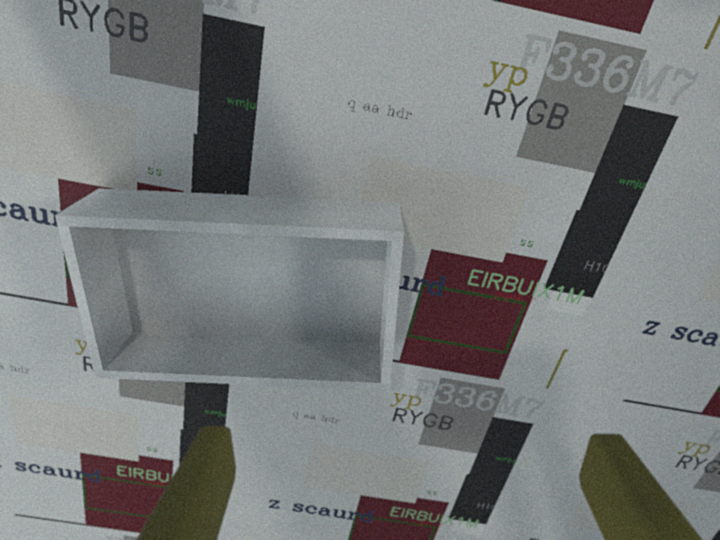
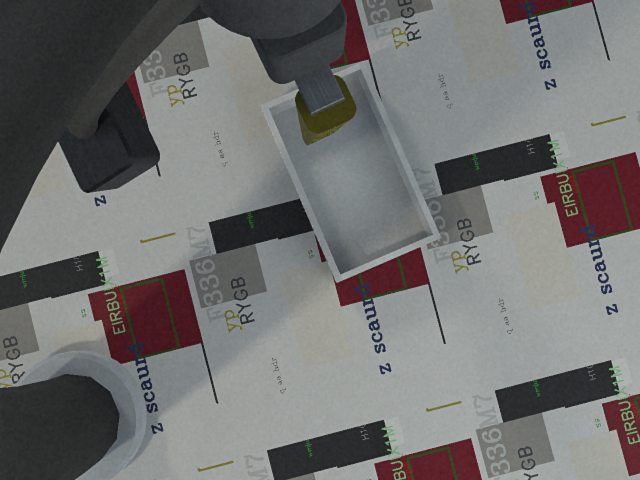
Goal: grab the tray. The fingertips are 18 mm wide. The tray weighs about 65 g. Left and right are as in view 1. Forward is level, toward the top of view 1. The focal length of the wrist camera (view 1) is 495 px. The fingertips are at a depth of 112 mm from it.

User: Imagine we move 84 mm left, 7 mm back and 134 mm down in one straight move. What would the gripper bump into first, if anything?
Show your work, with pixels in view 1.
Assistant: Path of the gripper's tip: [408, 453] to [211, 243]
Height above the table: 116 mm to -18 mm
After 133 mm, a finger hits the tray at [79, 274].
Answer: The tray

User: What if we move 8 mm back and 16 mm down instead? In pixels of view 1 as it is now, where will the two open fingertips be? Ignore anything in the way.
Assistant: [252, 425] and [553, 431]

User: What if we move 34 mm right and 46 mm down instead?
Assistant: [378, 337] and [637, 341]
